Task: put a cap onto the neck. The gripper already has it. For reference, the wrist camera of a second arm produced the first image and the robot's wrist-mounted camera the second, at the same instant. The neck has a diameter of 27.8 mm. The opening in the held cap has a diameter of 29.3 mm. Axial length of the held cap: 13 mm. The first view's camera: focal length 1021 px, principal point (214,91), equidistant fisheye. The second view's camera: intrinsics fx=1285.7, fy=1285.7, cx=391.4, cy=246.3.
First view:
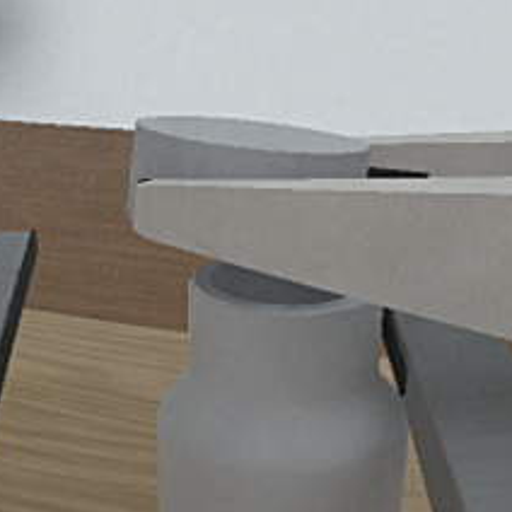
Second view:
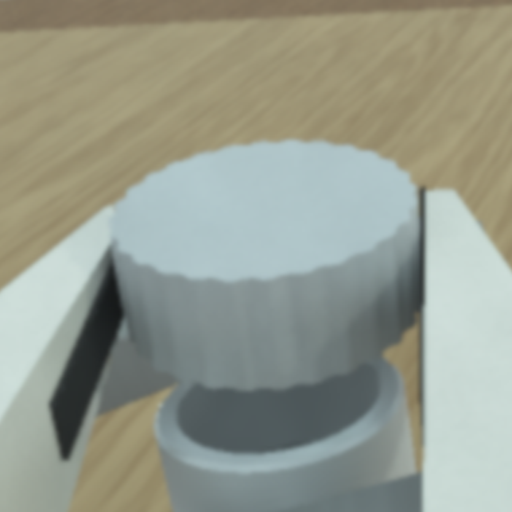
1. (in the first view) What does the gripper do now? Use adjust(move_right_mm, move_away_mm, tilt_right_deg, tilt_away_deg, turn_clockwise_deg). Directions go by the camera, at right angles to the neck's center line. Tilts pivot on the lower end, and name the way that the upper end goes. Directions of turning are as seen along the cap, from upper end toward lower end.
adjust(6.4, -0.3, -6, -4, 0)

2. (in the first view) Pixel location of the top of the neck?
(287,278)

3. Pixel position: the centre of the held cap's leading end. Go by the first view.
(242,222)

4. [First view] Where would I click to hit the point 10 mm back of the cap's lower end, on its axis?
(250,153)

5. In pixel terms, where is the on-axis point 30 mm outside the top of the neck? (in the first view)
(291,69)

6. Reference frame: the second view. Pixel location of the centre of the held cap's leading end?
(276,305)

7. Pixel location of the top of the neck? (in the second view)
(278,397)

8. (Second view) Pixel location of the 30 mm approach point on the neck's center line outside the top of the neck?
(232,139)

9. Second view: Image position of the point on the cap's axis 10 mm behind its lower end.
(266,227)

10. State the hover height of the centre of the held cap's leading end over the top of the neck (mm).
8.1

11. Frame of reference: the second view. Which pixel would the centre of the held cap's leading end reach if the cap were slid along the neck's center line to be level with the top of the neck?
(287,369)

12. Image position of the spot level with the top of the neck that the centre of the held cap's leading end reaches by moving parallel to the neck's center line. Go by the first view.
(242,276)
